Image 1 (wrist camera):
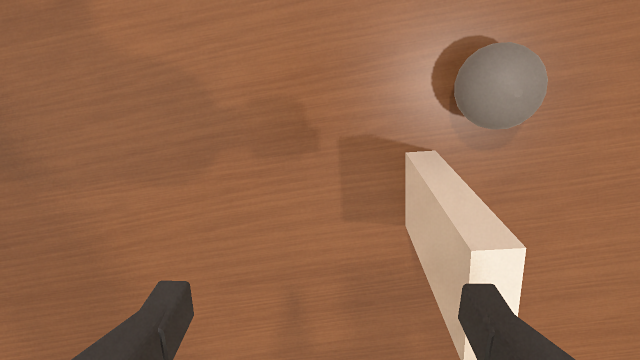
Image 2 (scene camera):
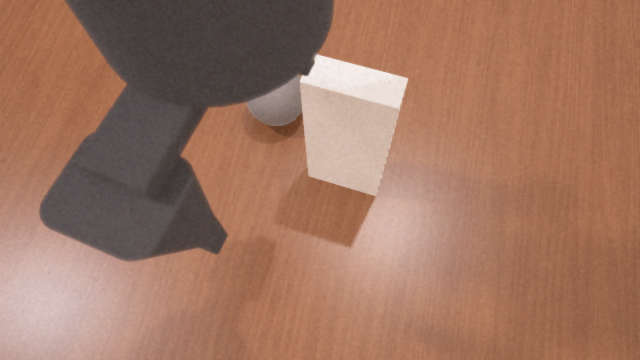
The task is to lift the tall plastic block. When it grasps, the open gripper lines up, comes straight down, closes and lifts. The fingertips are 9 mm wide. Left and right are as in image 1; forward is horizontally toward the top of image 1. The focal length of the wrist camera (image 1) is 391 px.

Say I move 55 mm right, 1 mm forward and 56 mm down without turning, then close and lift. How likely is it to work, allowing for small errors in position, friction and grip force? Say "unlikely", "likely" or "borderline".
likely

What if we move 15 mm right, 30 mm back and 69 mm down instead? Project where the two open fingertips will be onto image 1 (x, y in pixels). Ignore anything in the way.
[282, 257] and [436, 259]

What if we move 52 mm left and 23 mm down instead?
[53, 252] and [271, 254]

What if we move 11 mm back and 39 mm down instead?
[230, 255] and [421, 257]
